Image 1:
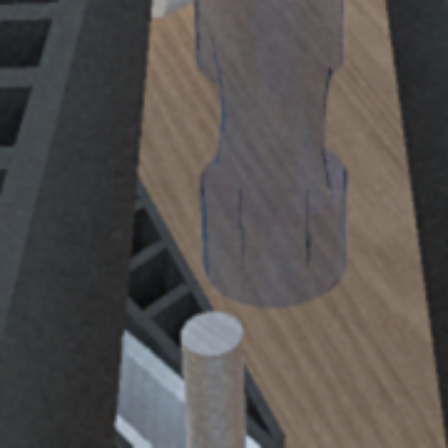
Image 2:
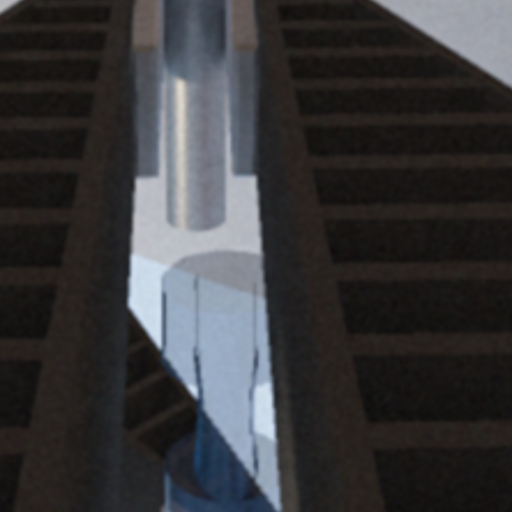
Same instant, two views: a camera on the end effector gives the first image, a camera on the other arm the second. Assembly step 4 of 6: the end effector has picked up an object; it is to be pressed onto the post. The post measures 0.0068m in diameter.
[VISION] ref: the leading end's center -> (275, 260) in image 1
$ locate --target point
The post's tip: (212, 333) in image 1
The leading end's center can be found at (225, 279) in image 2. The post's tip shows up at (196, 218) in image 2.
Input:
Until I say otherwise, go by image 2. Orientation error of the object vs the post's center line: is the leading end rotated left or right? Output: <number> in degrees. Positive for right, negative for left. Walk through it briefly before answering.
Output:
Leading end at (225, 279)
20 mm back along its center line: (226, 426)
If it were straight, that would be at (226, 426)
The difference has a component of 0.1 px left
At about 8.05 px/mm, that's 0.1 / 8.05 = 0.0 mm
Its back end leans asin(0.0 / 20) = 0° that way
Final answer: 0
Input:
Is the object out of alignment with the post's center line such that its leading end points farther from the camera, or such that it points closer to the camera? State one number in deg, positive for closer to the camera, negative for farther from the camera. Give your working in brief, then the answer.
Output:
Leading end at (225, 279)
20 mm back along its center line: (226, 426)
If it were straight, that would be at (226, 426)
The difference has a component of 0.0 px closer to the camera
At about 4.74 px/mm, that's 0.0 / 4.74 = 0.0 mm
Its back end leans asin(0.0 / 20) = 0° that way
Final answer: 0
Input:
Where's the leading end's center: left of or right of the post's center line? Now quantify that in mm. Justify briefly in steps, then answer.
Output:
Leading end at (225, 279), post at (196, 218)
Gap along the axis ≈ 11.3 mm
Pushed straight on, it lands at (225, 192)
Its miss has a component of 29.3 px right
Scale that way ≈ 8.61 px/mm
Offset = 29.3 / 8.61 = 3.4 mm
Final answer: 3.4 mm right
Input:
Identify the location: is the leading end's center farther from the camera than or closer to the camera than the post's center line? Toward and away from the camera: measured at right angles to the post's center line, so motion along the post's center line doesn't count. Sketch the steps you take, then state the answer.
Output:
Image 2: leading end at (225, 279), post at (196, 218)
Image 1: leading end at (275, 260), post at (212, 333)
Let g be the gap along the axis, d the offset away from image 2's camera, and s the offset to the right in image 2
s ≈ 3.4 mm
In image 2 it looks 7.2 mm out along the axis: 0.9 g - 0.43 d + 0.01 s = 7.2
In image 1 it looks 7.2 mm across the axis (right is positive): 0.68 d + 0.73 s = 7.2
Solving: g = 11.3 mm, d = 6.9 mm
Final answer: Farther
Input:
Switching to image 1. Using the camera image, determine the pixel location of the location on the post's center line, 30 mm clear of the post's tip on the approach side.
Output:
(202, 99)
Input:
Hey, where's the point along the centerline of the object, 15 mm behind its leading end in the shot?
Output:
(272, 140)
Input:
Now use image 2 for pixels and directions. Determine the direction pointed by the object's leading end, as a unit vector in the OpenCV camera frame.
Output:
[-0.01, -0.97, -0.24]
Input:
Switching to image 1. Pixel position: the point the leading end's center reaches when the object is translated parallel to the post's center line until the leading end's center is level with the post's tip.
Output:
(277, 345)
